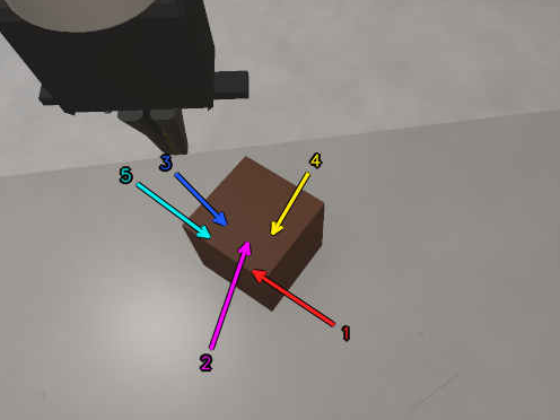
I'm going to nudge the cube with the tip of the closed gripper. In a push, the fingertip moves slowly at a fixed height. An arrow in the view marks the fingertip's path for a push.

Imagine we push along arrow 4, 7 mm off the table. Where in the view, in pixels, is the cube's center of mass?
[259, 236]

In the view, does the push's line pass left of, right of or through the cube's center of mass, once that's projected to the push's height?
Through it

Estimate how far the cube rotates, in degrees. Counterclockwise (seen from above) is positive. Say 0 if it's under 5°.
0
